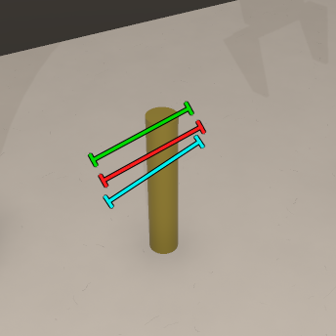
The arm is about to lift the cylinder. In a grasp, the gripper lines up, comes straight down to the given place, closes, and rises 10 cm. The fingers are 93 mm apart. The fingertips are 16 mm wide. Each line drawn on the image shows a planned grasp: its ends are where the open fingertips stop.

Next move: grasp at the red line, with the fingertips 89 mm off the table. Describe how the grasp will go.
It's held firmly, and lifts cleanly.
